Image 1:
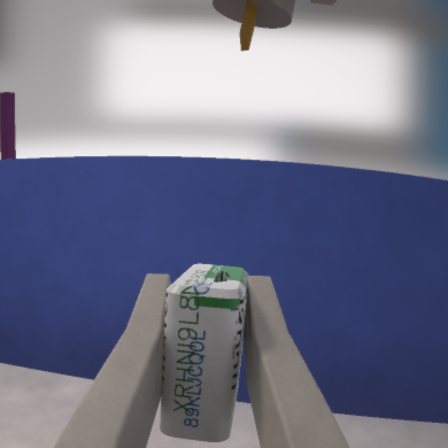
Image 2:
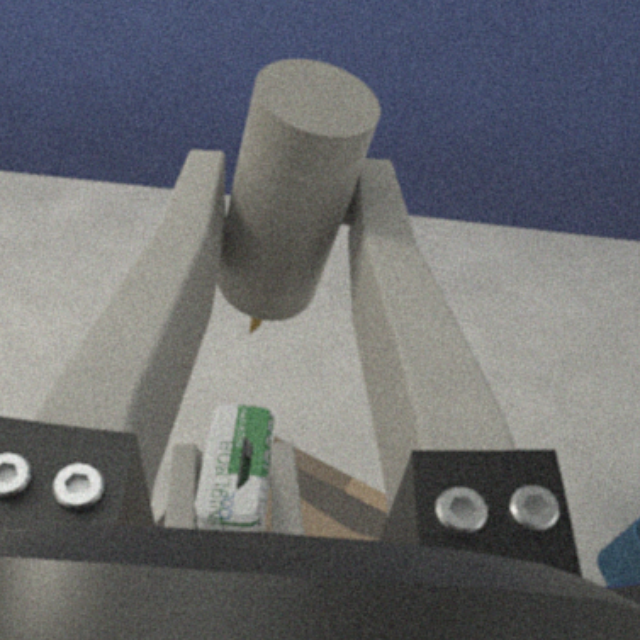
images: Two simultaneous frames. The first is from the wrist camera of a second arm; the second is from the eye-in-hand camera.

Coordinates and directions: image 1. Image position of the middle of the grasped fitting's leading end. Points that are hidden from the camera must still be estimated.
x=244, y=44
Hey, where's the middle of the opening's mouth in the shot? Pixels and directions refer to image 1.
x=222, y=276
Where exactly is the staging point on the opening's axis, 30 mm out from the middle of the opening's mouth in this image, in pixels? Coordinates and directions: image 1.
x=230, y=156
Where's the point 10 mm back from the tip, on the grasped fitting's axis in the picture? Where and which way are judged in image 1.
x=252, y=9
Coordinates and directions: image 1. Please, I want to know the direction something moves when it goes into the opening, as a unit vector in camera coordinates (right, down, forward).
[-0.05, 0.97, 0.24]
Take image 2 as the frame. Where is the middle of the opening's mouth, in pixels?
x=245, y=462
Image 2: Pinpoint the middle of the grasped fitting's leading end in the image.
x=257, y=306
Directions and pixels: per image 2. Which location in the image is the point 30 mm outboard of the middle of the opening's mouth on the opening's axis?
x=246, y=396
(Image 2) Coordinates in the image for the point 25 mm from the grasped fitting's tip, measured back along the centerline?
x=283, y=216
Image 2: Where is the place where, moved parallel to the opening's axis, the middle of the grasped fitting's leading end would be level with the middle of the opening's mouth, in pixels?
x=253, y=460
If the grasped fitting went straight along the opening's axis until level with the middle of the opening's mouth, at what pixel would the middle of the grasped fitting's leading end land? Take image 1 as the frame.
x=231, y=276
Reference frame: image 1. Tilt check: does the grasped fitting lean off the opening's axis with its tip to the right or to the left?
Left
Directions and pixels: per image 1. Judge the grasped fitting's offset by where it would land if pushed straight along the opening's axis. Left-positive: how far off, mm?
-2.1 mm
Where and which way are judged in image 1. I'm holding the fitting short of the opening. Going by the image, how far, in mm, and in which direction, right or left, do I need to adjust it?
2.1 mm, left
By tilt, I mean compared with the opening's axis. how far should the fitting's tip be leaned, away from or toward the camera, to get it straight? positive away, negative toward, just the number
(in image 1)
-3°
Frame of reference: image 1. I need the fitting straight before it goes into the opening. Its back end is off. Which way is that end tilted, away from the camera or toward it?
Toward the camera.
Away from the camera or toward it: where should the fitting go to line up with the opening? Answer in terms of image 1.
Toward it
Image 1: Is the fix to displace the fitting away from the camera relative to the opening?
No
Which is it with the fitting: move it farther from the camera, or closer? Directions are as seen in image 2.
Move it closer to the camera, 0.9 mm.
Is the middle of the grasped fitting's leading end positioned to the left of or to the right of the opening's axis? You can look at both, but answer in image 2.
Right
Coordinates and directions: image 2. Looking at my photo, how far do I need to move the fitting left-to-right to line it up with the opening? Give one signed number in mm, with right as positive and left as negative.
-2.1 mm
